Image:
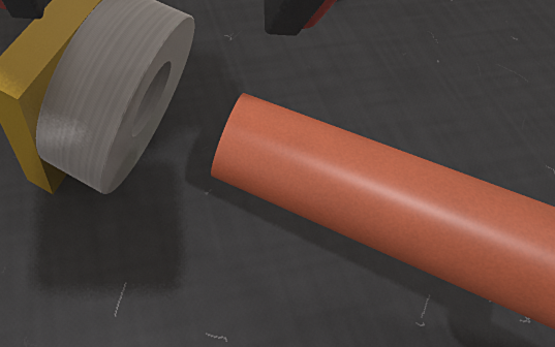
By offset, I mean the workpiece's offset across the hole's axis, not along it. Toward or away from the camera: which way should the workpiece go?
Away from the camera

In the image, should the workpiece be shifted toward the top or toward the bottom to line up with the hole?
Toward the bottom

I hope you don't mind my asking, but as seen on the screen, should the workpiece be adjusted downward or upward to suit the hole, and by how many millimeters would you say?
Downward, 1 mm

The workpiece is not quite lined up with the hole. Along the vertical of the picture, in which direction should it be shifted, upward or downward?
Downward

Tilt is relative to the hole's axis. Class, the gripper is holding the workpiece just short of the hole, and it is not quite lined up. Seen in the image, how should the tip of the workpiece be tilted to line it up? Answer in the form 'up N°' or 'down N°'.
up 4°

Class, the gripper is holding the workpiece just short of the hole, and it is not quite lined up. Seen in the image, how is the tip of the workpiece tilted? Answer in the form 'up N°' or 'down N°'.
down 4°

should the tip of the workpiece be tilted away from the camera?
no

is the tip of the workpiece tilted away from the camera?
yes
